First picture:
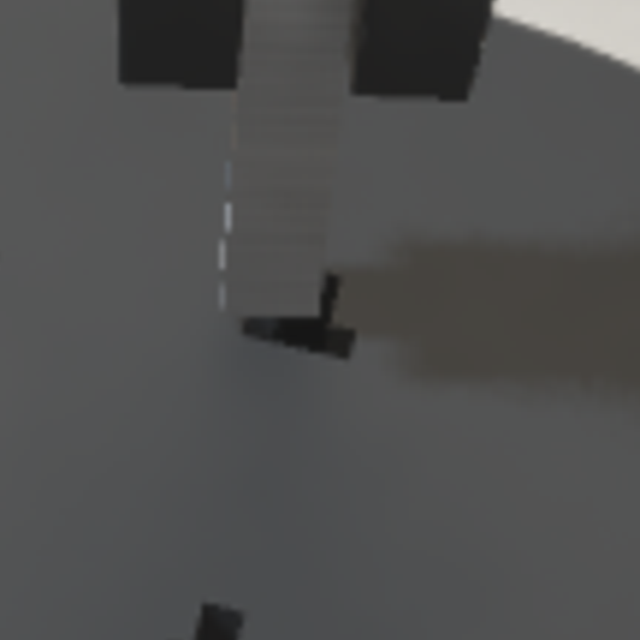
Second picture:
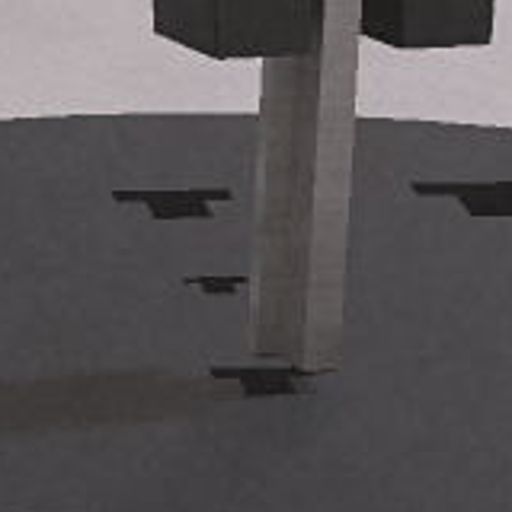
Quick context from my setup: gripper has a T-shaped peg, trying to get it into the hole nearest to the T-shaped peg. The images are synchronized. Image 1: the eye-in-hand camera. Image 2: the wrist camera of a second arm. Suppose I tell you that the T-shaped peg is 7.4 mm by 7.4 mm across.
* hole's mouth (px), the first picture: (305, 308)
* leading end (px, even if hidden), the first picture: (267, 284)
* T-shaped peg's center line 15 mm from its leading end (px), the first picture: (280, 140)
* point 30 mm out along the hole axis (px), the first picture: (349, 7)
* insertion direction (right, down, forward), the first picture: [-0.05, 0.78, 0.63]
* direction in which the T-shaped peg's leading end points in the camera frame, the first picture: [-0.02, 0.78, 0.62]
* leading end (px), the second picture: (303, 362)
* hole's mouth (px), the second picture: (265, 380)
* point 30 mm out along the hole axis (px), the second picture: (275, 24)
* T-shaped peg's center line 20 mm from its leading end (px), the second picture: (317, 126)
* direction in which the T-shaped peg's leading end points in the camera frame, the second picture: [-0.03, 0.93, 0.37]
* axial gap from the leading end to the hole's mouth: 2 mm
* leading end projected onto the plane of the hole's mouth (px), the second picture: (303, 380)
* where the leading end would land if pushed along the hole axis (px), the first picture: (265, 298)
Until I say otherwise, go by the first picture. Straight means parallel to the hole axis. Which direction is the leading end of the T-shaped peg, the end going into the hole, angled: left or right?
right
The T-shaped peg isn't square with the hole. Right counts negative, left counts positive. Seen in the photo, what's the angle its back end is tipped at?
1.5°
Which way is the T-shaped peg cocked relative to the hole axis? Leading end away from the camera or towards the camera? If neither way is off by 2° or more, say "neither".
neither
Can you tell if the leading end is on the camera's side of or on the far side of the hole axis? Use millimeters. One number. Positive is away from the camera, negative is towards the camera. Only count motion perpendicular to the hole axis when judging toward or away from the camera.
0
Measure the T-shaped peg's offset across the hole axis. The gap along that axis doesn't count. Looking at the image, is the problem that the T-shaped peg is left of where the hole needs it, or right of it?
It's left of it.
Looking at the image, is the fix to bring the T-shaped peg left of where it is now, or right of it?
The fix is to bring it right.
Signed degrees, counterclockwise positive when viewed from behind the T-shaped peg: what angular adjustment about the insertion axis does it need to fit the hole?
-13.5
